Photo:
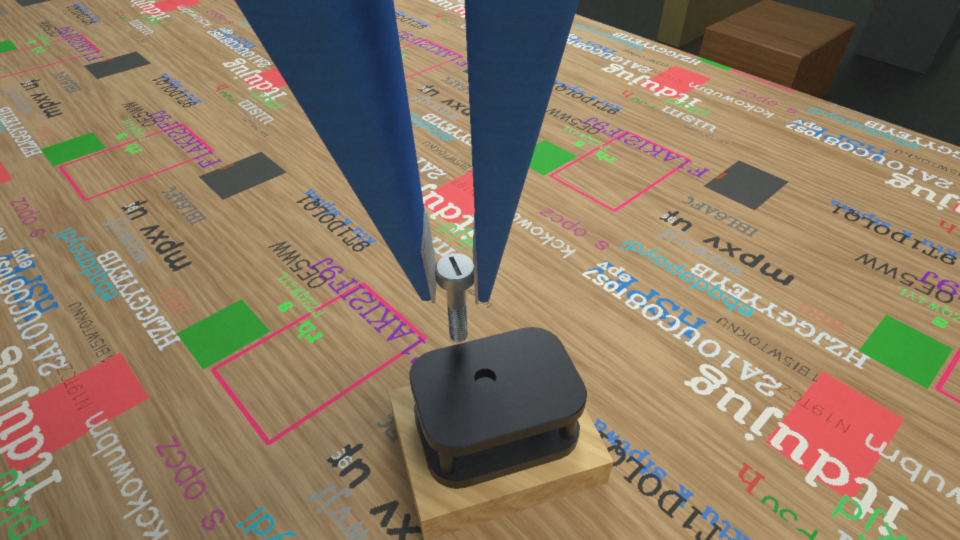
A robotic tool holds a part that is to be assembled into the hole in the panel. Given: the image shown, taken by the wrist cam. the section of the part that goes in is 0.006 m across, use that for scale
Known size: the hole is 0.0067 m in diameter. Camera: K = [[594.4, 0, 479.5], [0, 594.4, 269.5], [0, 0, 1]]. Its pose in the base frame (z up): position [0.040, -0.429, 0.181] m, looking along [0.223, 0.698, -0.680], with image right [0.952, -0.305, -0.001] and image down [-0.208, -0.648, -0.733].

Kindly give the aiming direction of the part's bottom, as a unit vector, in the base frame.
[0.02, 0.04, -1.00]
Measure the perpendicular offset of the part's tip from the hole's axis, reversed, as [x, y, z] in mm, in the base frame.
[3.5, -16.3, 0.0]
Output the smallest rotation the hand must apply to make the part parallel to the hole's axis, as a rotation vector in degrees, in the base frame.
[-2, 1, 0]
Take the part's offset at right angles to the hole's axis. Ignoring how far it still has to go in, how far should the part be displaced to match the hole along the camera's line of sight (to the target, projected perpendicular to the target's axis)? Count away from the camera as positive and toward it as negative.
-14.7 mm
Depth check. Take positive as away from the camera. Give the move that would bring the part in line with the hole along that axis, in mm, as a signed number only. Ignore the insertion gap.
-14.7
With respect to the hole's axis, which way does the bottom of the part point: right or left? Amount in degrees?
right, 0.2°
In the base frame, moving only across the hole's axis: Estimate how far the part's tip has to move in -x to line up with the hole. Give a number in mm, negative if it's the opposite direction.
-3.5
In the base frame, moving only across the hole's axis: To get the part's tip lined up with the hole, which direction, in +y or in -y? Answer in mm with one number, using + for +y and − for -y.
-16.3
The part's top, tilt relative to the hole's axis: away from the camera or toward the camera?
toward
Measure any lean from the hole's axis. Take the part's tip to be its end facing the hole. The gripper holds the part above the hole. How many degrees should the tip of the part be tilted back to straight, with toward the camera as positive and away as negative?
+2.5°
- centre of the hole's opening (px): (485, 377)
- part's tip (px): (458, 335)
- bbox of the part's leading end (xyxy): [449, 328, 467, 342]
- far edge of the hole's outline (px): (484, 368)
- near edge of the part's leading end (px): (458, 342)
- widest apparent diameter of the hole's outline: 22 px
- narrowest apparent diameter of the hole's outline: 18 px
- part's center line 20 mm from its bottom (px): (456, 292)
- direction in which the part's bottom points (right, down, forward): [0.00, 0.70, 0.71]
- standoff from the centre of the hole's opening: 2.3 mm
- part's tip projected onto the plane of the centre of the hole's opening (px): (458, 340)
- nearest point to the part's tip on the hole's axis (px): (485, 372)
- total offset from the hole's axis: 16.7 mm
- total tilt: 2.5°
